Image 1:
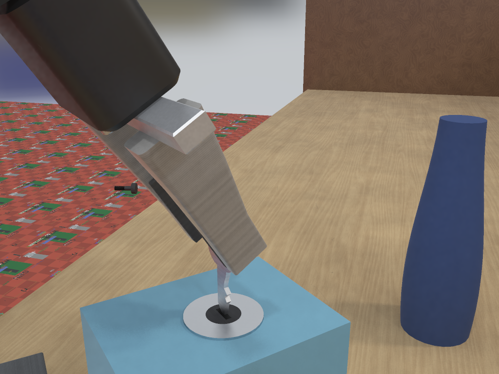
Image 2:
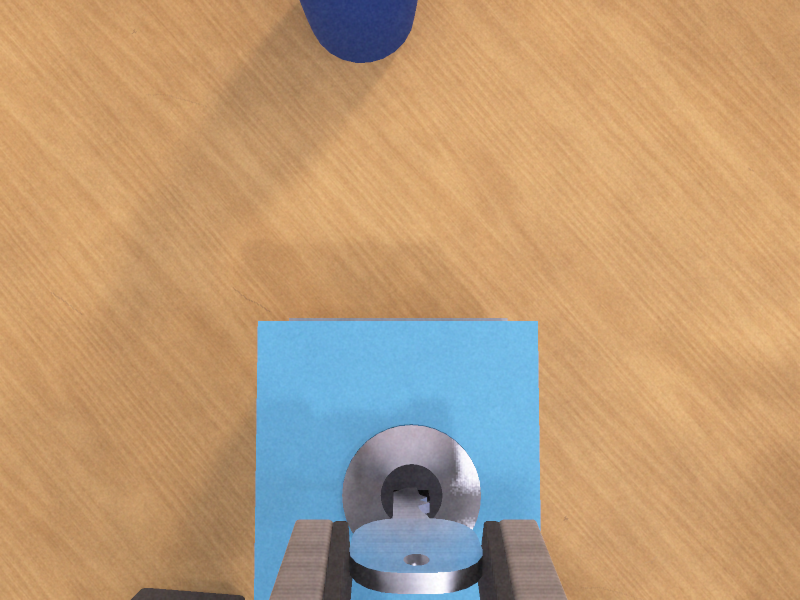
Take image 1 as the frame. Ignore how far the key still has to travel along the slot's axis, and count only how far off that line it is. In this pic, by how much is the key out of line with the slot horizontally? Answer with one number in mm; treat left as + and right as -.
-0.6 mm

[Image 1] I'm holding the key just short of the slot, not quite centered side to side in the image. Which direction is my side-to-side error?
Rightward.

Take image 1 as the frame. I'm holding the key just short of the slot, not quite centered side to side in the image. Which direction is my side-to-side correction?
Leftward.
